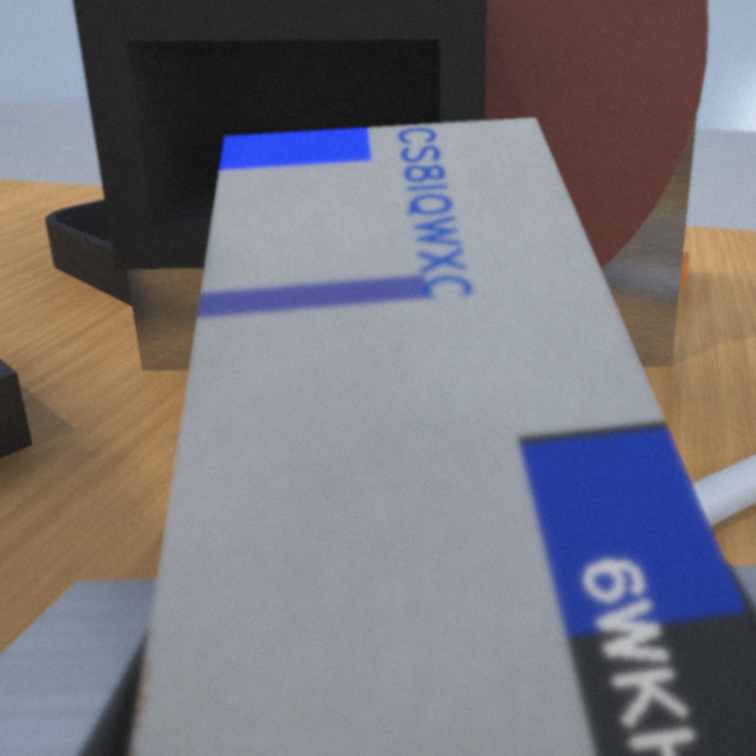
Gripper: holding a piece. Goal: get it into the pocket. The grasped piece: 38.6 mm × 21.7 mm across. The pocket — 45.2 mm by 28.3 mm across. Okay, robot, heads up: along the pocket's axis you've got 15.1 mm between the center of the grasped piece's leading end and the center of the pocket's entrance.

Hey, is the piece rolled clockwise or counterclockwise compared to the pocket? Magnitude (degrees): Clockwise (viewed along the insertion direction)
0 deg
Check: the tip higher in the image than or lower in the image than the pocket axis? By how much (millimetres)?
lower, 4.9 mm
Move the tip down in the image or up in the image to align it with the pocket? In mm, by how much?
up, 4.9 mm
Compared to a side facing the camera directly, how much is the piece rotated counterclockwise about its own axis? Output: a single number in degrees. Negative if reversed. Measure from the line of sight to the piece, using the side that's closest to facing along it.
-4
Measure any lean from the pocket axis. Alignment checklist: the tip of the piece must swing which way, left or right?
right
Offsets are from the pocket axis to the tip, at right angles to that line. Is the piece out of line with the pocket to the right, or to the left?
right
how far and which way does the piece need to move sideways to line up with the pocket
15.4 mm left
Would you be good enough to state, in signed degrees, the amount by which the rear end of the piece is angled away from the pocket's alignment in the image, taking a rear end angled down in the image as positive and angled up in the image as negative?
+22°
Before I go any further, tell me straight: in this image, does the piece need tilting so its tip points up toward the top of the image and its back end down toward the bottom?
No
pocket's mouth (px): (290, 137)
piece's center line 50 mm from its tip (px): (431, 545)
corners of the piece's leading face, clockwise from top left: (229, 137), (530, 119), (518, 243), (255, 264)
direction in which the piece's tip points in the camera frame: [-0.14, -0.65, 0.75]
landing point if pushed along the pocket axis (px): (393, 169)
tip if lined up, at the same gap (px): (268, 159)
